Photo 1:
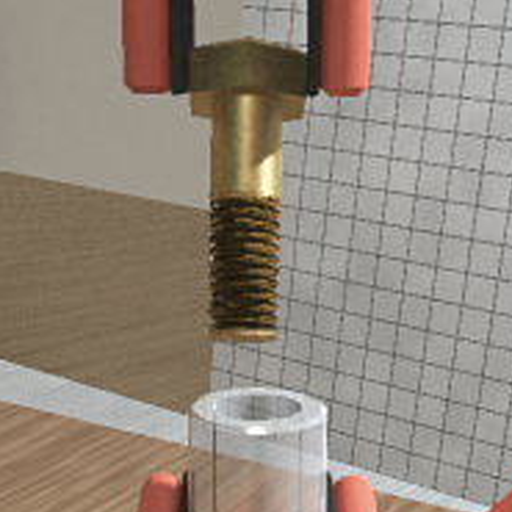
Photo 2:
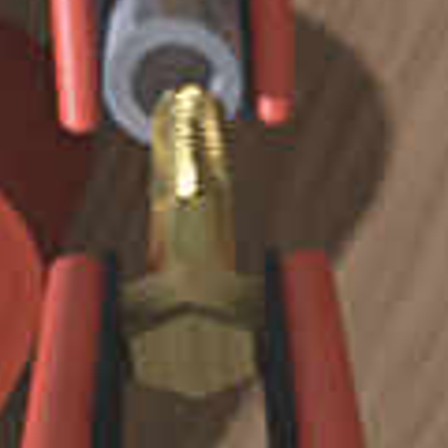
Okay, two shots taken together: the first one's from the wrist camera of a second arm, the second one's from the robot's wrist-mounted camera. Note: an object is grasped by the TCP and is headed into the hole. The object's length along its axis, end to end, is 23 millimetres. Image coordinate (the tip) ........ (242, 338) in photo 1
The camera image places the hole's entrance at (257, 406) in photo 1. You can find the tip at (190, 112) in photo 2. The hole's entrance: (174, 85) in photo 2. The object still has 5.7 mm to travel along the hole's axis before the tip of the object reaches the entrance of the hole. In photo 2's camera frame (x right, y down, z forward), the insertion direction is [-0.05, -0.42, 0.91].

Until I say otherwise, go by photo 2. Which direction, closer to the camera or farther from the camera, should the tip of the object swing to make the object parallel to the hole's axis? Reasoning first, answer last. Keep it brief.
Tip at (190, 112)
20 mm back along its center line: (193, 319)
If it were straight, that would be at (192, 234)
The difference has a component of 95.1 px farther from the camera
At about 13.02 px/mm, that's 95.1 / 13.02 = 7.3 mm
Its tail end leans asin(7.3 / 20) = 21° that way, so its tip points closer to the camera
Answer: Farther
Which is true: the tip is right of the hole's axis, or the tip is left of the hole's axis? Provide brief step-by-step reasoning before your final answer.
Tip at (190, 112), hole at (174, 85)
Gap along the axis ≈ 5.7 mm
Pushed straight in, it lands at (190, 84)
Its miss has a component of 15.4 px right
Scale that way ≈ 12.31 px/mm
Offset = 15.4 / 12.31 = 1.3 mm
Answer: Right
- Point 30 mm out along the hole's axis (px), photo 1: (259, 21)
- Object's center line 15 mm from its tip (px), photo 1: (246, 156)
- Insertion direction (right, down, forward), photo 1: [-0.01, 0.96, 0.29]
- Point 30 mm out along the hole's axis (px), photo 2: (173, 267)
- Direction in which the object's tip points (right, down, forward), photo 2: [-0.04, -0.72, 0.69]
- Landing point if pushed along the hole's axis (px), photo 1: (242, 406)
